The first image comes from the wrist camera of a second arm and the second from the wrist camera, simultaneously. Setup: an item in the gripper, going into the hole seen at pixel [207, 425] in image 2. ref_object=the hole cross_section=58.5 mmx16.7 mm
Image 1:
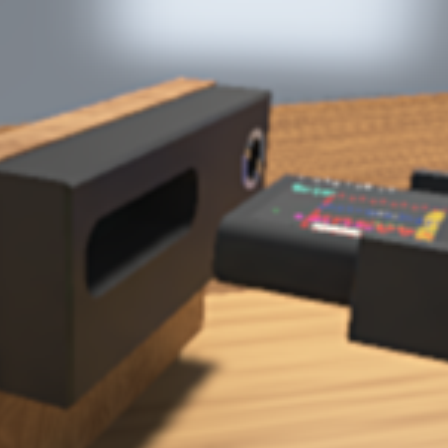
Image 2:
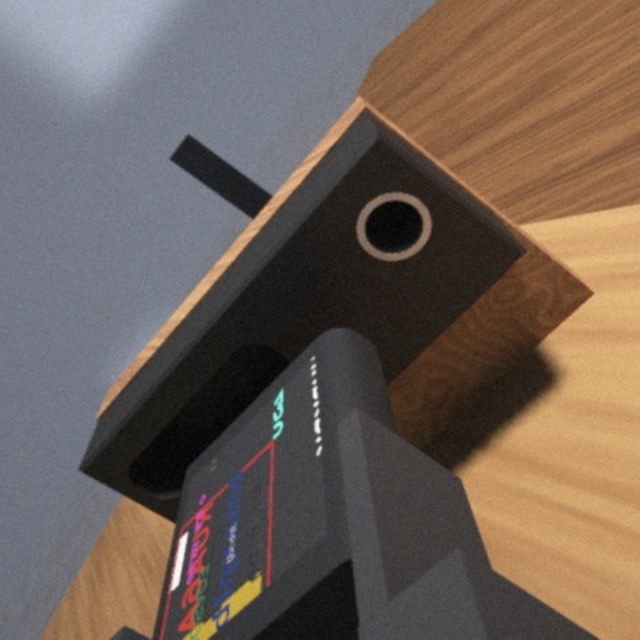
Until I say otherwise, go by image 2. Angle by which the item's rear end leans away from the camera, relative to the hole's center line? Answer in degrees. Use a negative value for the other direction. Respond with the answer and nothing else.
0
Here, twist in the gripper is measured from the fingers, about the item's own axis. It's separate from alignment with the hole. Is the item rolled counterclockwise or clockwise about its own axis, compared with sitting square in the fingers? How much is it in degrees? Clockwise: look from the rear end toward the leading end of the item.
0°
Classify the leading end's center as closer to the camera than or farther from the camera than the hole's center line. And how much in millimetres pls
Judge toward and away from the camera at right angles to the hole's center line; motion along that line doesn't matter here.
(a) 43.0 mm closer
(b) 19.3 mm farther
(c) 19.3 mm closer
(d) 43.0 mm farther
c
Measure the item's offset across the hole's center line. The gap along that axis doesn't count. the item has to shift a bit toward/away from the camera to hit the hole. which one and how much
away, 19.3 mm
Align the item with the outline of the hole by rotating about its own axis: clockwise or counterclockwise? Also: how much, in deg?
counterclockwise, 1°
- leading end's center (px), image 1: [255, 223]
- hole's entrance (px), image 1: [149, 225]
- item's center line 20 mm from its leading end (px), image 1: [336, 236]
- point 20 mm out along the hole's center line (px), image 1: [233, 240]
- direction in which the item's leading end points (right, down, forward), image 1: [-0.90, -0.19, 0.38]
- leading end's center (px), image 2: [278, 421]
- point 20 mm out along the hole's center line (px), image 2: [195, 494]
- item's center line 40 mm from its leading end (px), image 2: [274, 621]
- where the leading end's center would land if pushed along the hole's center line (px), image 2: [279, 370]
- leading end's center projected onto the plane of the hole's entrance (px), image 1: [191, 213]
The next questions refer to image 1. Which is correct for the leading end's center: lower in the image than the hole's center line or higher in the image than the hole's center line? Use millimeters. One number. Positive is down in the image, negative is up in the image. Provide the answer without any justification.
-4.6
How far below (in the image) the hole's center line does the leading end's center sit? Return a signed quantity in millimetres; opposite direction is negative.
-4.6
